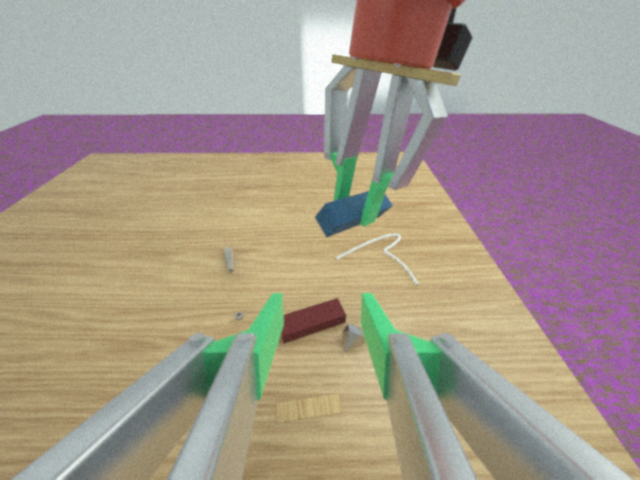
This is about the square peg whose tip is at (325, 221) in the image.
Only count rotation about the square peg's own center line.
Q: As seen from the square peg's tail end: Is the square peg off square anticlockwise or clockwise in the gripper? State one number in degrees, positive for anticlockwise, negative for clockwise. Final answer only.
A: +30
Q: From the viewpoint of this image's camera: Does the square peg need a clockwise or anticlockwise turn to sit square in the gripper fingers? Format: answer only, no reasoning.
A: anticlockwise
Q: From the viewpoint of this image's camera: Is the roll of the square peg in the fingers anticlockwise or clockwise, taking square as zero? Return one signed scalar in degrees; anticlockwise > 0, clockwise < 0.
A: -30
